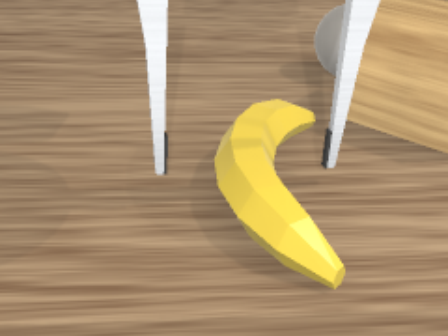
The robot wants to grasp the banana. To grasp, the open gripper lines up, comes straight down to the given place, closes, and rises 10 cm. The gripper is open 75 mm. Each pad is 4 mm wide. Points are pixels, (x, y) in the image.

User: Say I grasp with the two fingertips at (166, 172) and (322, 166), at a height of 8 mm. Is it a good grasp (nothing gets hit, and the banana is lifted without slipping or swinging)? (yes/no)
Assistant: yes
